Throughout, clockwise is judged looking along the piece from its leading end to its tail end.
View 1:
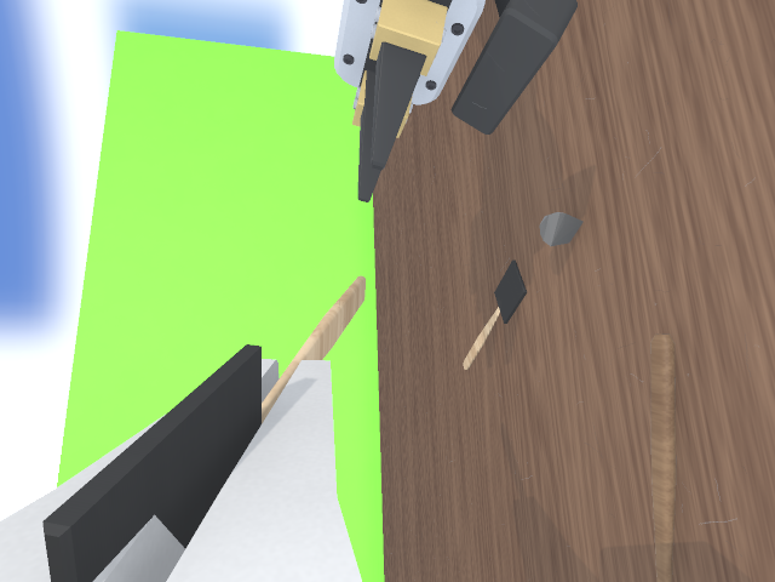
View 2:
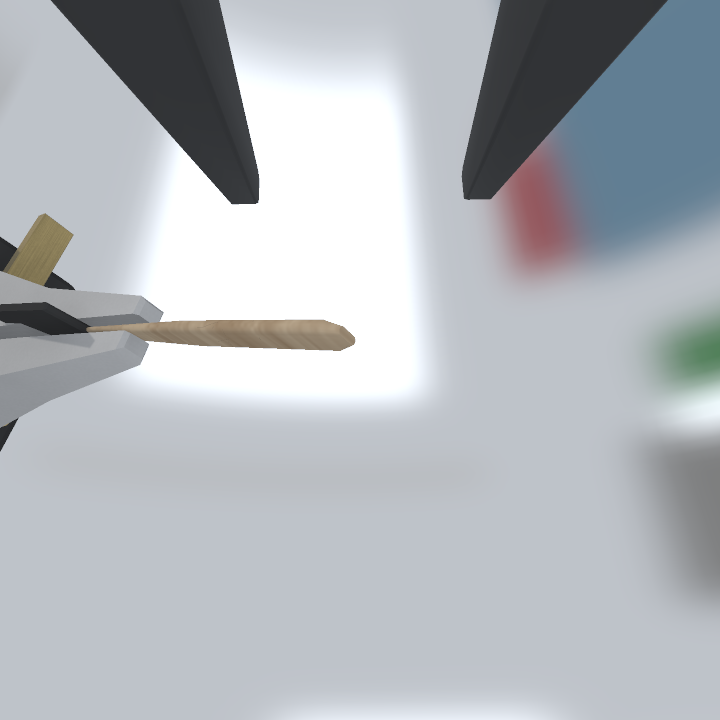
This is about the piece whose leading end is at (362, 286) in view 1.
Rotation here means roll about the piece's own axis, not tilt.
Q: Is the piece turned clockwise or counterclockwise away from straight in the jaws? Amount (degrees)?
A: 3.8 degrees counterclockwise
